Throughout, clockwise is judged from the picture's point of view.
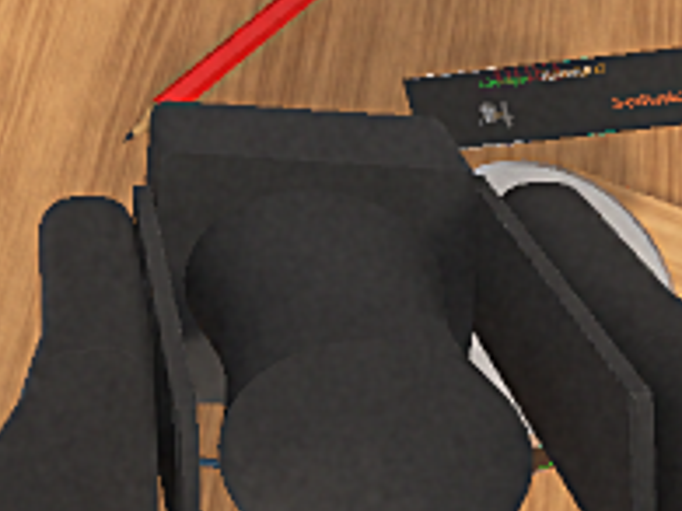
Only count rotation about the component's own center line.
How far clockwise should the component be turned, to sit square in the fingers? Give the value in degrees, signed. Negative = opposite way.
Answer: -5
